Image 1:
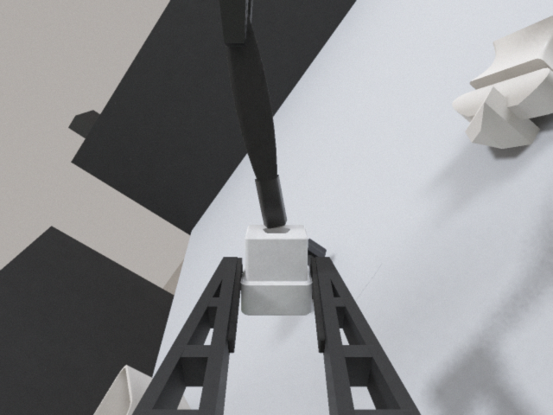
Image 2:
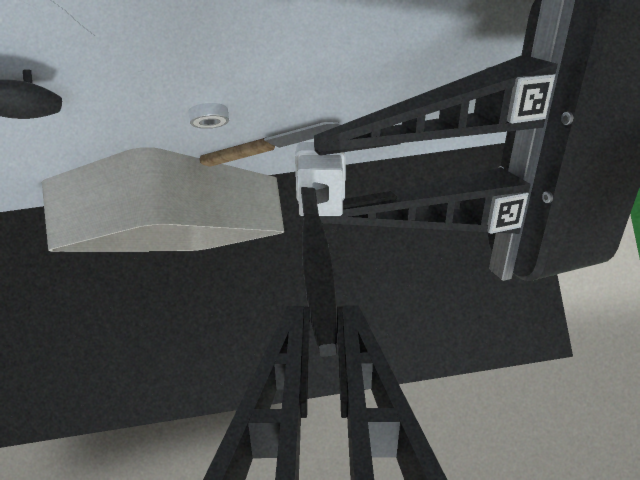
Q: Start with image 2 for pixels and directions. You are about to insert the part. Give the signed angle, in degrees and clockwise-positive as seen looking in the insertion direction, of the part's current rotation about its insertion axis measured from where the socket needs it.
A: -4°
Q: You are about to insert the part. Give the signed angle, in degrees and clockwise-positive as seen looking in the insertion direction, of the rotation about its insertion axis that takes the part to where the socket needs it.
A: +4°
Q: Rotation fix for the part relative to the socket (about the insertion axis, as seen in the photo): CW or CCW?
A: CW
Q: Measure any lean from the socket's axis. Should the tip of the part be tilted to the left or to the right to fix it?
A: The tip should be tilted to the right.
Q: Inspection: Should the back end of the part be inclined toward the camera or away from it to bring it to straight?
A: The back end should be inclined 10° toward the camera.
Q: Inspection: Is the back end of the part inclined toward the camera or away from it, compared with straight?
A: The back end is inclined 10° away from the camera.
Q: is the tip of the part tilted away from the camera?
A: no
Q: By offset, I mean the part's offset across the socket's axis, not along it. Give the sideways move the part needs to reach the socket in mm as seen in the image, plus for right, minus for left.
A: +4.2 mm
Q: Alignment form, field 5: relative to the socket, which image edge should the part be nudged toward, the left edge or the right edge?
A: Right edge
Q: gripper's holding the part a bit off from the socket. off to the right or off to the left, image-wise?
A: to the left
